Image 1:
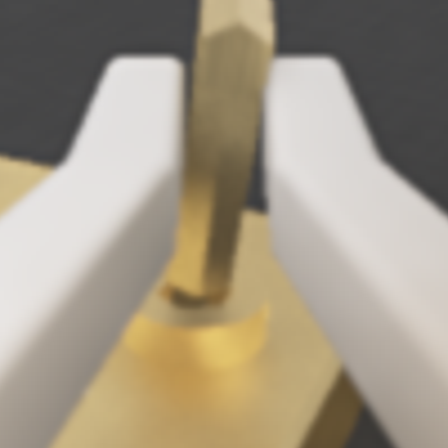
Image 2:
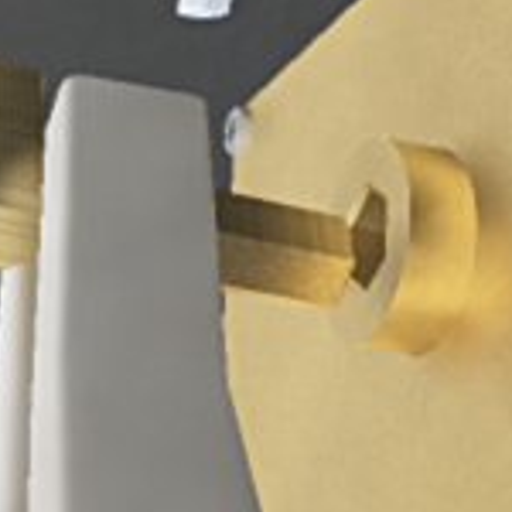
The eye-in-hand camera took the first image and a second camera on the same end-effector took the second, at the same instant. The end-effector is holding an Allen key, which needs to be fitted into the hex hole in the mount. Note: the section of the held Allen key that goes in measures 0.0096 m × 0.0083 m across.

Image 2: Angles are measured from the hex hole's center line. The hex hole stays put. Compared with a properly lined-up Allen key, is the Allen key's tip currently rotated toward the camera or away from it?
The tip is rotated 6° away from the camera.
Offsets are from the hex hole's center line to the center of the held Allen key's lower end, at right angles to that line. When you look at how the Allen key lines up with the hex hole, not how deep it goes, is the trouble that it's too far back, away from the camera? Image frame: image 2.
No
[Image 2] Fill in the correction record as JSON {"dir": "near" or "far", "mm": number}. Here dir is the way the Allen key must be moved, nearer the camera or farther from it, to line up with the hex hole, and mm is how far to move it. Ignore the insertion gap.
{"dir": "far", "mm": 2.9}
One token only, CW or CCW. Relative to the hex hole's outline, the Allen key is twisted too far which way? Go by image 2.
CCW
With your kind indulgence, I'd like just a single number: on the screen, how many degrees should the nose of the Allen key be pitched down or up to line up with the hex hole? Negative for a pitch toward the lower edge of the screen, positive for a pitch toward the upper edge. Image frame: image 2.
+2°
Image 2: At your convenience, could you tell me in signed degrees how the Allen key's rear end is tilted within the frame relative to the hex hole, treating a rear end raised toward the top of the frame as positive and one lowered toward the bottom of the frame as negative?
+2°
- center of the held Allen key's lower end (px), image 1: (198, 278)
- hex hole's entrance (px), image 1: (194, 287)
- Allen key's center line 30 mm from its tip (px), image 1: (230, 68)
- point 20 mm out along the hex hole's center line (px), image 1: (198, 153)
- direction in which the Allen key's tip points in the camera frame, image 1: [-0.14, 0.88, 0.45]
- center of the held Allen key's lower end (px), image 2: (333, 265)
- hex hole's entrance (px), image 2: (363, 239)
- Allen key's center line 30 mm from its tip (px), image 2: (31, 199)
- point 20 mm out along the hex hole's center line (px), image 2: (165, 203)
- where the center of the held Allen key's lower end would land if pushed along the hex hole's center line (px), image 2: (370, 271)
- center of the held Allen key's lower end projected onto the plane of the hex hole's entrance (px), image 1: (197, 303)
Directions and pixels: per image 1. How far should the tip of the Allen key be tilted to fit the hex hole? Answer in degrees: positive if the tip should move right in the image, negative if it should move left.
+6°
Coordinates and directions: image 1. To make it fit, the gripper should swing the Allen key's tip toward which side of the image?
Right
